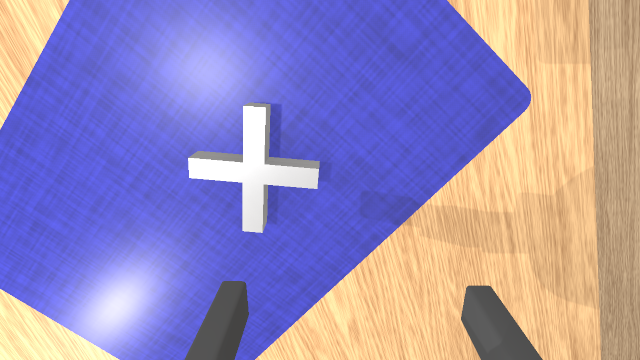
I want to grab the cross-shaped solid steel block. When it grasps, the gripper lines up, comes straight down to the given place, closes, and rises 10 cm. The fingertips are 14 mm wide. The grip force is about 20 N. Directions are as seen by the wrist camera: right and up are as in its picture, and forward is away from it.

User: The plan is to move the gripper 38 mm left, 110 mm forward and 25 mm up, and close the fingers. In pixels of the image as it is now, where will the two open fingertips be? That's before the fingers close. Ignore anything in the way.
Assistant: (228, 209) and (343, 211)

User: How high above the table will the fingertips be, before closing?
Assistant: 13 mm

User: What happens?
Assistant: It's held firmly, and lifts cleanly.
